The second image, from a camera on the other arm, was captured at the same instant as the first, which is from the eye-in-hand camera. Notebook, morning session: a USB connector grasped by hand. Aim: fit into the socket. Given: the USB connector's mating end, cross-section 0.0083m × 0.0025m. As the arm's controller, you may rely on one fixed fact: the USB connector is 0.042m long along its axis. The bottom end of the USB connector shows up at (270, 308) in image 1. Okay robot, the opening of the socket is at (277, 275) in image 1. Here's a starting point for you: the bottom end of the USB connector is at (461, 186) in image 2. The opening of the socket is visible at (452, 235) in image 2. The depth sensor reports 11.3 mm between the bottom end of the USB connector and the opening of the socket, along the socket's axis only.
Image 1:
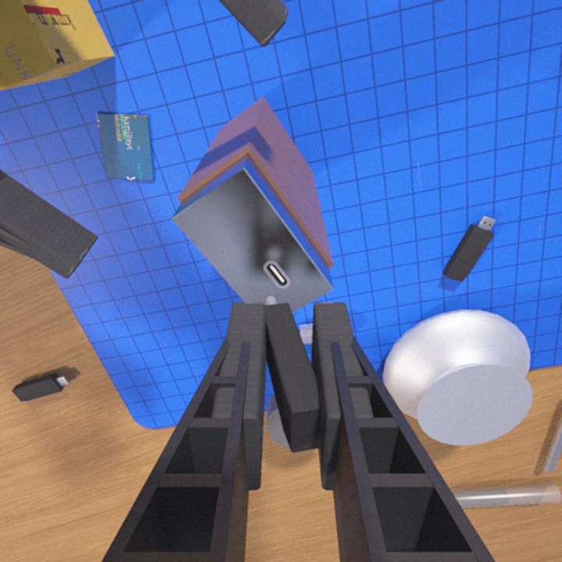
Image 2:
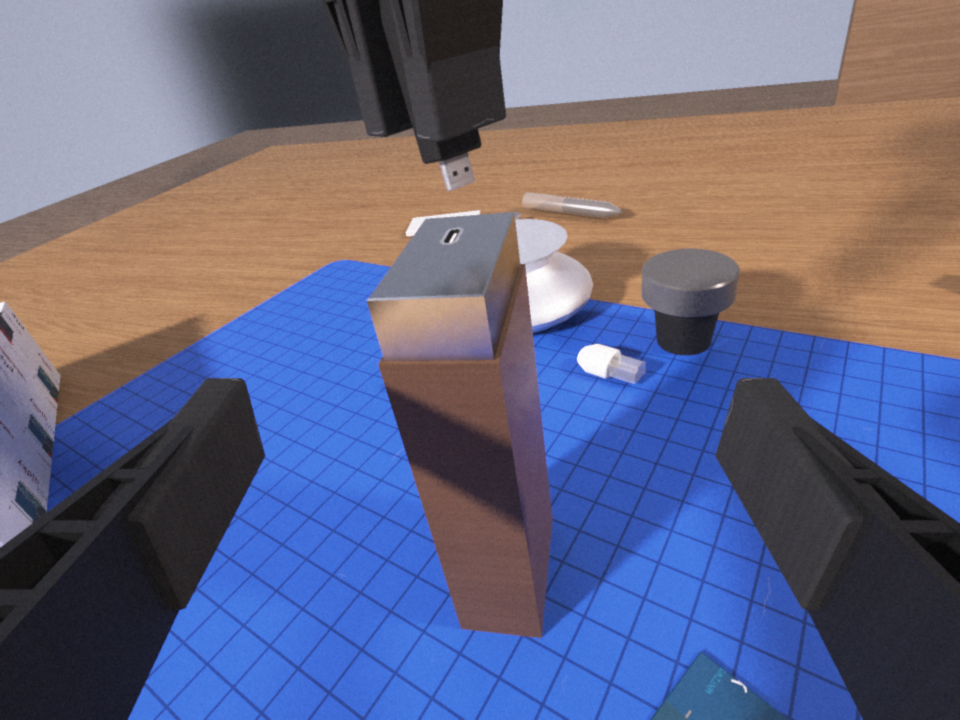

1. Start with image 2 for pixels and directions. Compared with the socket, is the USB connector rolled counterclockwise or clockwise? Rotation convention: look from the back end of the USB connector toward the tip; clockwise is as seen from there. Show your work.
Across its tip, its midline runs from (448, 191) to (473, 181)
Matched to the socket, that would run from (457, 189) to (465, 182)
So it's rolled about 35° clockwise
So: clockwise

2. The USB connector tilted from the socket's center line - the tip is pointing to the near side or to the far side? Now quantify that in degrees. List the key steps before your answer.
If it were straight, the USB connector would be seen about 74° from end-on
It's seen about 83° from end-on
Its back end leans 83 - 74 = 9° to the far side, so its tip points to the near side
So: 9° to the near side

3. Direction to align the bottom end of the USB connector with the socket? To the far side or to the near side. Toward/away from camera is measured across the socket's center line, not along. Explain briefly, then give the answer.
Image 2: tip at (461, 186), socket at (452, 235)
Image 1: tip at (270, 308), socket at (277, 275)
Let g be the gap along the axis, d the offset away from image 2's camera, and s the offset to the right in image 2
s ≈ 4.3 mm
In image 2 it looks 11.0 mm out along the axis: 0.93 g + 0.36 d - 0.01 s = 11.0
In image 1 it looks -1.6 mm across the axis (right is positive): 0.79 d - 0.62 s = -1.6
Solving: g = 11.4 mm, d = 1.3 mm
So: near side

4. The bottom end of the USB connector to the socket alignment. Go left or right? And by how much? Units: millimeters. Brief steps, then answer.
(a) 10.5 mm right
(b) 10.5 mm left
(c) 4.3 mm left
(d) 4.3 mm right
Tip at (461, 186), socket at (452, 235)
Gap along the axis ≈ 11.3 mm
Pushed straight in, it lands at (468, 231)
Its miss has a component of 17.4 px right
Scale that way ≈ 4.03 px/mm
Offset = 17.4 / 4.03 = 4.3 mm
So: c

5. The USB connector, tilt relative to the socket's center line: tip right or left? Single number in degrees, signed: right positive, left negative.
6

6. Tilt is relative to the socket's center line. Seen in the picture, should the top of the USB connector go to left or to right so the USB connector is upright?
right
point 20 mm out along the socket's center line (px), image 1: (276, 313)
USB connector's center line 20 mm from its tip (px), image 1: (284, 356)
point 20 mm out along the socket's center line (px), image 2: (436, 152)
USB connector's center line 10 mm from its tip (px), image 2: (449, 142)
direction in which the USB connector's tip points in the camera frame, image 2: [0.25, 0.88, 0.41]
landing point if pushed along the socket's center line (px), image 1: (271, 287)
